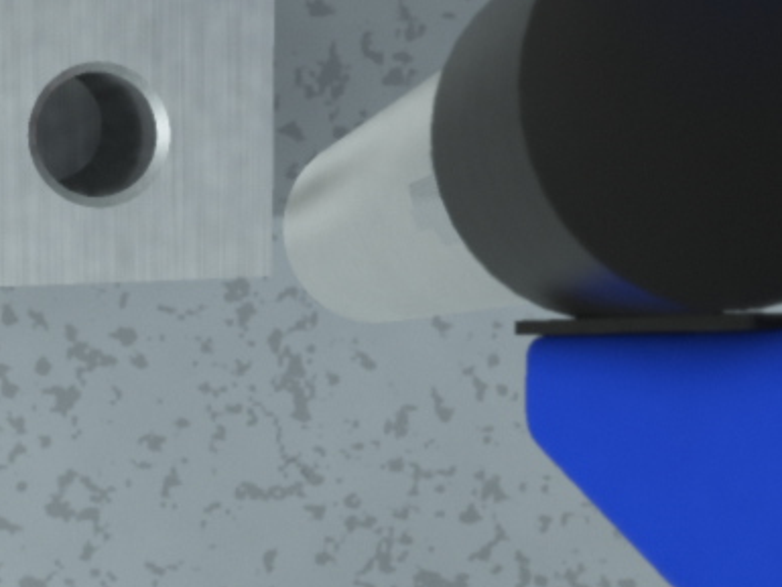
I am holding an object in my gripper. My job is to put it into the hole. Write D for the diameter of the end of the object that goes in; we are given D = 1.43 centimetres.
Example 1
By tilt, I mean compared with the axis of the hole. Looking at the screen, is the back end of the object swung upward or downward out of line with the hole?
upward
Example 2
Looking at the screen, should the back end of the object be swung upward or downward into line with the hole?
downward
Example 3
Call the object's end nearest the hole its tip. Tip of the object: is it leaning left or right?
Right.
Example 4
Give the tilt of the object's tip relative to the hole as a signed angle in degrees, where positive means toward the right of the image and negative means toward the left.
+10°
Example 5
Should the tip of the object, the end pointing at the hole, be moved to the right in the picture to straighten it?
No
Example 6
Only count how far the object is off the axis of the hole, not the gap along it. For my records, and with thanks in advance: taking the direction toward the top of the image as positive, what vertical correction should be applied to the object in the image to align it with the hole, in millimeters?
+3.6 mm
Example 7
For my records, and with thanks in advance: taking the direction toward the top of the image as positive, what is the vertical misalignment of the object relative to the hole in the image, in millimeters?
-3.6 mm
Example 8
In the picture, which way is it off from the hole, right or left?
right
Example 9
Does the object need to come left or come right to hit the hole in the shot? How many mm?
Left, 0.9 mm
